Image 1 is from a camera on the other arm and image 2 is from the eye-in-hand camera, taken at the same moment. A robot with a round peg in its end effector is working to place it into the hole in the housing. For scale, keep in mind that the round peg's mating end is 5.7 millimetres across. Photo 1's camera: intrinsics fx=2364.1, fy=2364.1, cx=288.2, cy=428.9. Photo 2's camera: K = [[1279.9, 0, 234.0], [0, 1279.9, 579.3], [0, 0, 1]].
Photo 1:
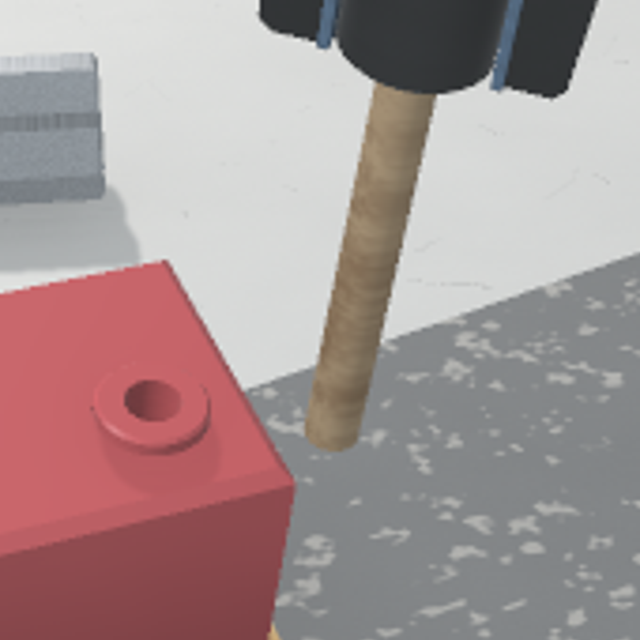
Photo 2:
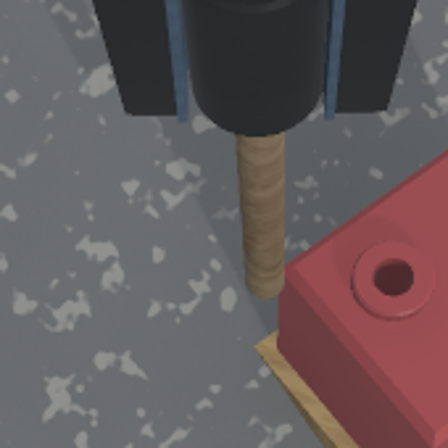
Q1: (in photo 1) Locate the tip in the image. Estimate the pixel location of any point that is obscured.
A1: (331, 431)

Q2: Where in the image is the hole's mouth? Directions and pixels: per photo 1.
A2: (153, 400)

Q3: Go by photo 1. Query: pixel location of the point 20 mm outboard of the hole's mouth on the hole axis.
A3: (168, 257)

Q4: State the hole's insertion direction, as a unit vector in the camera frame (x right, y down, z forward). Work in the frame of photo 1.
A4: [-0.12, 0.70, 0.71]

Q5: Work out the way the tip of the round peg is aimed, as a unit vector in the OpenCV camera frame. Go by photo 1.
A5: [-0.14, 0.70, 0.70]

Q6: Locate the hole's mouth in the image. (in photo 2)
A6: (393, 277)

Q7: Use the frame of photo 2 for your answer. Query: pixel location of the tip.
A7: (264, 280)

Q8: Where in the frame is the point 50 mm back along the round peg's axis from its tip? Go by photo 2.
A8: (257, 72)

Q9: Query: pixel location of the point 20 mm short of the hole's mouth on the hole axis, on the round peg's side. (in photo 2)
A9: (408, 206)

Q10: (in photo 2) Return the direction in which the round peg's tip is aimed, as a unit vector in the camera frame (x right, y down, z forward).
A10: [0.04, 0.22, 0.97]

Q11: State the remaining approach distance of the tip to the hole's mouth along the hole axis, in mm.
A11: 1.2 mm

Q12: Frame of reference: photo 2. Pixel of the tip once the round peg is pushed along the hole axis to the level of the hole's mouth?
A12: (264, 284)

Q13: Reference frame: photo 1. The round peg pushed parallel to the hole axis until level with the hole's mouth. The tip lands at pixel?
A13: (329, 439)

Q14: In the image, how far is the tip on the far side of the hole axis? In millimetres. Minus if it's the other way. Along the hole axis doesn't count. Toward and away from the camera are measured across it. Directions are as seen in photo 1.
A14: -1.8

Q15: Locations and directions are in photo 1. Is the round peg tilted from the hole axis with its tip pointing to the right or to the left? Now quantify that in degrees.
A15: Left, 1°

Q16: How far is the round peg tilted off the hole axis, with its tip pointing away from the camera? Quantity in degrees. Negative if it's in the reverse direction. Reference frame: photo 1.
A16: -1
